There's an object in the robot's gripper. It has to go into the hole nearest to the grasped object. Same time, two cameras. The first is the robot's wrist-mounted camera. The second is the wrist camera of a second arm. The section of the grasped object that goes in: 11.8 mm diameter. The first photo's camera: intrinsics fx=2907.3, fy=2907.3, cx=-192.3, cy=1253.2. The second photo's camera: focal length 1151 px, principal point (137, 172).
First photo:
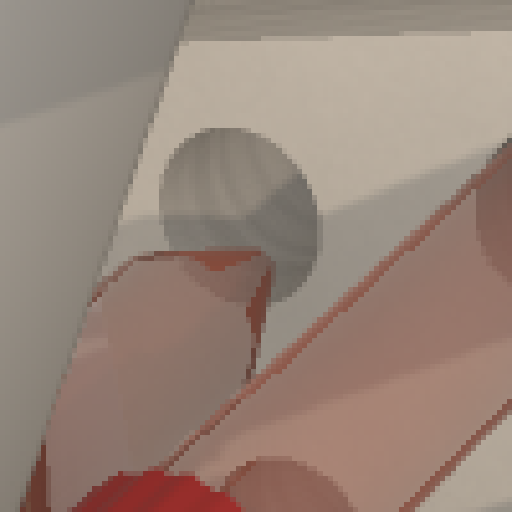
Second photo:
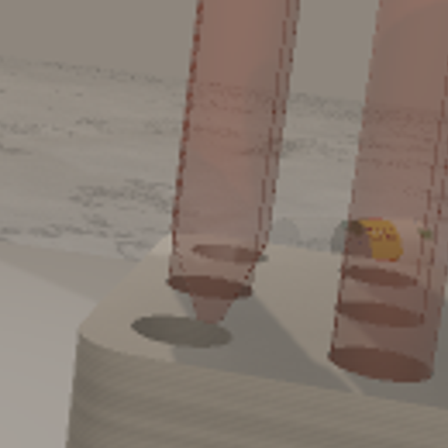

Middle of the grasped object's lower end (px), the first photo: (255, 268)
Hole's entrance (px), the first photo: (238, 218)
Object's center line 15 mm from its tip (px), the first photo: (142, 368)
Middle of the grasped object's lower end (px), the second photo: (208, 319)
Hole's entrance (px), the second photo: (182, 330)
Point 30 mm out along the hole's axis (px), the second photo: (212, 85)
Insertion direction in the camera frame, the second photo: [-0.11, 0.98, 0.15]
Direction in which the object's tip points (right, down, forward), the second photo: [-0.11, 0.98, 0.15]
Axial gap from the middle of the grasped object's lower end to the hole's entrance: 1.5 mm
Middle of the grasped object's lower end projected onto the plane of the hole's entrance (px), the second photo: (207, 331)
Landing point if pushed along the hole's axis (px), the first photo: (266, 259)
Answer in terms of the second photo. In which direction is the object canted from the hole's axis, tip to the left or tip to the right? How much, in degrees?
0°
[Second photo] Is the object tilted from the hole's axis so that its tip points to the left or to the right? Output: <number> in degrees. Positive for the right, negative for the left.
0
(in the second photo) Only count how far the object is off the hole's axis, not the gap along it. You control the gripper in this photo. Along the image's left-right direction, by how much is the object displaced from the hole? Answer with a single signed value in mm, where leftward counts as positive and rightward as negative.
-3.0 mm
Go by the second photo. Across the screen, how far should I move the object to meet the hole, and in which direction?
3.0 mm to the left
